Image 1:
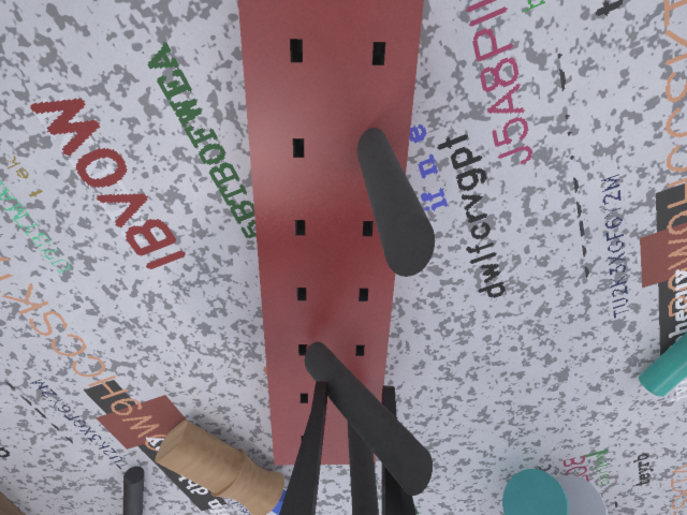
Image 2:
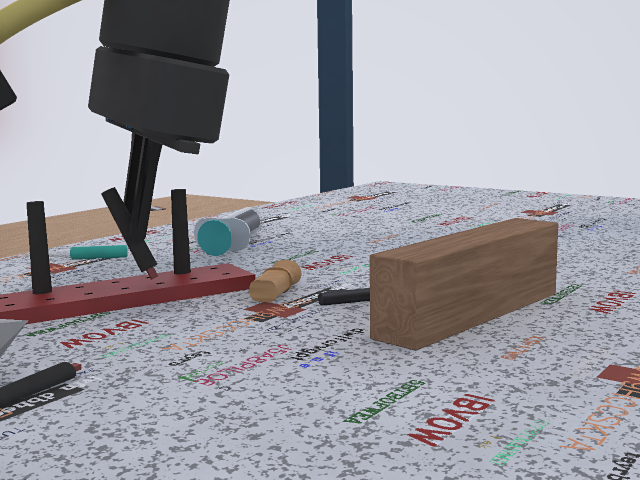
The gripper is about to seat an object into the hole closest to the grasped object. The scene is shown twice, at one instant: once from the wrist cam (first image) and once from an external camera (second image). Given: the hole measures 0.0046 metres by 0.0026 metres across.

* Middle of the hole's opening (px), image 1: (302, 350)
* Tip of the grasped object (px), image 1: (310, 351)
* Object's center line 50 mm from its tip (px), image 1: (391, 442)
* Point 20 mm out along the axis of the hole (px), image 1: (298, 399)
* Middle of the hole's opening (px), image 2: (160, 283)
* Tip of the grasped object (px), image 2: (154, 277)
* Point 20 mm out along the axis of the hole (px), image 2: (158, 250)
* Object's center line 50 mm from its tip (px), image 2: (115, 203)
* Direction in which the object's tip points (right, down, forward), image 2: [0.47, 0.88, 0.02]
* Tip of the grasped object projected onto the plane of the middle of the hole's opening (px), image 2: (155, 283)
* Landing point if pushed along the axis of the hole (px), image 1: (310, 344)
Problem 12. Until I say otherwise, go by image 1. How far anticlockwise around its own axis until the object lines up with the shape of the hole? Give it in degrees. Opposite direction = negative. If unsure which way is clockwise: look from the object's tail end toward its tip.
-0.3
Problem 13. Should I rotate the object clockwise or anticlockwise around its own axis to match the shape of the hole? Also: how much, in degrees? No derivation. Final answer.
Clockwise, 0.3°
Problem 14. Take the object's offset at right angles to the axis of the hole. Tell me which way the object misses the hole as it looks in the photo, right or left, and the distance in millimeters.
Right, 2.2 millimeters
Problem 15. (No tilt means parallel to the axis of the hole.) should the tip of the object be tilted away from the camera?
no
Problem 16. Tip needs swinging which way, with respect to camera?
Toward the camera.
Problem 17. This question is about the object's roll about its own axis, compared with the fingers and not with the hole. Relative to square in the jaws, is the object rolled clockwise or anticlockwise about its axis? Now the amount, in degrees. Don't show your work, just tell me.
Anticlockwise, 5.7°
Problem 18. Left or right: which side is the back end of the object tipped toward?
Right
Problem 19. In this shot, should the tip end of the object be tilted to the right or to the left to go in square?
It should be tilted to the right.
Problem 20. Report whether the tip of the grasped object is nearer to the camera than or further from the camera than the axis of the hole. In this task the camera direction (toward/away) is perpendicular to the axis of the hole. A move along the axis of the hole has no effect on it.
Nearer
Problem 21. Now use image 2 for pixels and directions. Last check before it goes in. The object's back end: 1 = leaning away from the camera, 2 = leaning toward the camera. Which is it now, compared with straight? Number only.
1
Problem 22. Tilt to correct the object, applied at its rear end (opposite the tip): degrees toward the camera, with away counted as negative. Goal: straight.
15.3°
